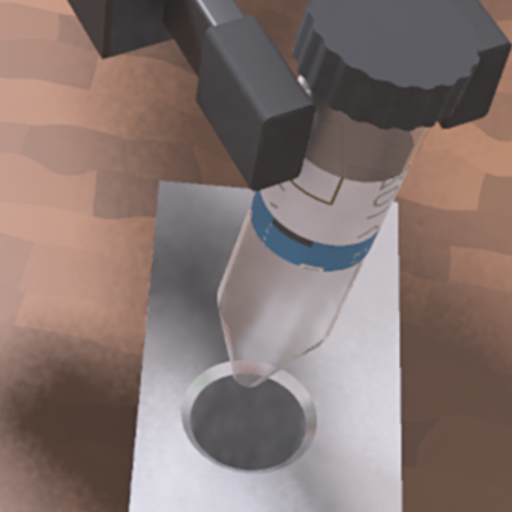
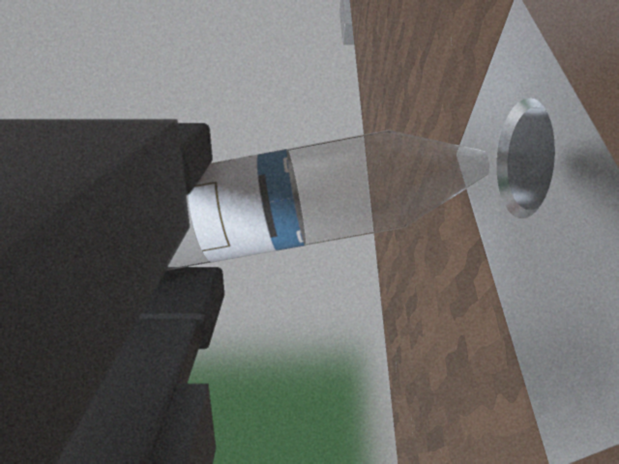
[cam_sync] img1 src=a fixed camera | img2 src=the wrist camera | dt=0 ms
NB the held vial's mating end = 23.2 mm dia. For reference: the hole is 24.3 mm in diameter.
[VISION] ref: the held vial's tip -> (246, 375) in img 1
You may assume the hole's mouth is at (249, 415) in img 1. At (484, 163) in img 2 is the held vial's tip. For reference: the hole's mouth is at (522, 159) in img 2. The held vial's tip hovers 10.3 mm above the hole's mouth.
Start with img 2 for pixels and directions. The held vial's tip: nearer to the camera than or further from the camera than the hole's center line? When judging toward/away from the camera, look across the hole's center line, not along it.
nearer
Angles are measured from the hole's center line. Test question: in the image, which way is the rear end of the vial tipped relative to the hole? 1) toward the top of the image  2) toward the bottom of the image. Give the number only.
2
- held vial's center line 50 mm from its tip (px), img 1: (320, 202)
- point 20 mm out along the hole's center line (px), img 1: (260, 359)
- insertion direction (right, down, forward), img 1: [-0.05, 0.54, 0.84]
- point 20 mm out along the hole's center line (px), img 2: (439, 160)
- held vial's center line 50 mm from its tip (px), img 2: (273, 201)
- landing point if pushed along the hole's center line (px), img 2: (528, 162)
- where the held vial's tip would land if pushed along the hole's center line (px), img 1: (241, 404)
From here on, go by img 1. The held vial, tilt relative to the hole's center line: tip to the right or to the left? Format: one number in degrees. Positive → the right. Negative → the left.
-8
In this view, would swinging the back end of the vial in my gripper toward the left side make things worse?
No
